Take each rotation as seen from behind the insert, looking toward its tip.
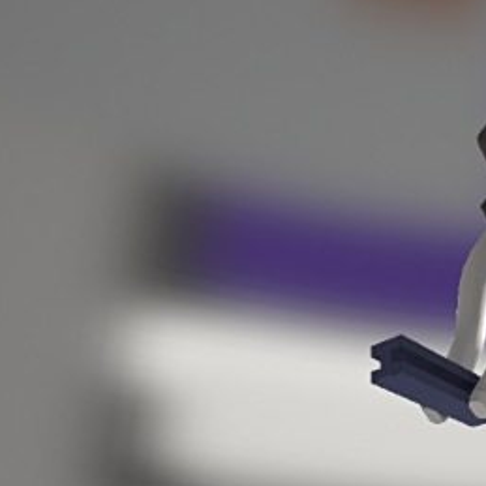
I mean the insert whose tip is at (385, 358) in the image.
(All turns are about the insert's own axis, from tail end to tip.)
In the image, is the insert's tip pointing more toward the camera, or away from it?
toward

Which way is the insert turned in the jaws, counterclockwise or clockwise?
clockwise

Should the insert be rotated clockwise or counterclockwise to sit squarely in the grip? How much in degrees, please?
counterclockwise, 9°
